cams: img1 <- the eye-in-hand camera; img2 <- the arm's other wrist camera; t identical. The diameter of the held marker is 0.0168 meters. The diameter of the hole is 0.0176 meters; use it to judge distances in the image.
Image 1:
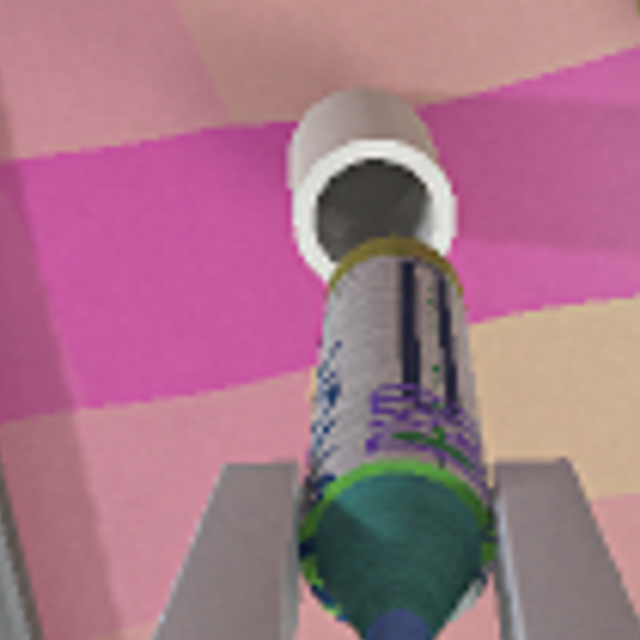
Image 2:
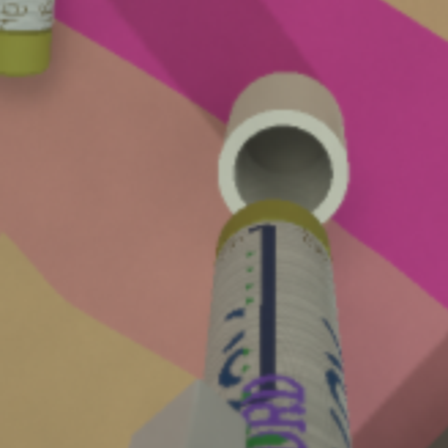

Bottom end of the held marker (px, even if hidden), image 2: [273, 249]
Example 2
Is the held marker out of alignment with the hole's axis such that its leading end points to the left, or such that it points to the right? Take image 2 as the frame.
Left
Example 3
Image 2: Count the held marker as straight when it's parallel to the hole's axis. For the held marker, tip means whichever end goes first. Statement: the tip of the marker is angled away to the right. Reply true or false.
false
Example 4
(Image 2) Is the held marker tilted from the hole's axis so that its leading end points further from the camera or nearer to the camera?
Nearer
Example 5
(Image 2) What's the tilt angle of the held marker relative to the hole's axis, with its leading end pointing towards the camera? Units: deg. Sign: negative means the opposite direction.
4
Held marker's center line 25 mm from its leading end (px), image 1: [395, 370]
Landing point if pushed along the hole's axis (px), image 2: [278, 178]
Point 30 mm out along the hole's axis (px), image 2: [279, 227]
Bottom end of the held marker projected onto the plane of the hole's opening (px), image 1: [374, 211]
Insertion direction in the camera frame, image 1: [-0.07, -0.43, 0.90]
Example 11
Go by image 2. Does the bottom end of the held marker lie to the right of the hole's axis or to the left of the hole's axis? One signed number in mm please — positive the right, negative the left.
-0.7
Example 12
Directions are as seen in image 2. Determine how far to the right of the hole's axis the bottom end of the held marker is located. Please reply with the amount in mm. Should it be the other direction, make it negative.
-0.7
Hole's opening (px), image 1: [374, 219]
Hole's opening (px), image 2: [283, 173]
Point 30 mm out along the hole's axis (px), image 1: [390, 288]
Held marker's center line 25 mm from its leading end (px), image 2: [273, 328]
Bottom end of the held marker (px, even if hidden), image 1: [394, 300]
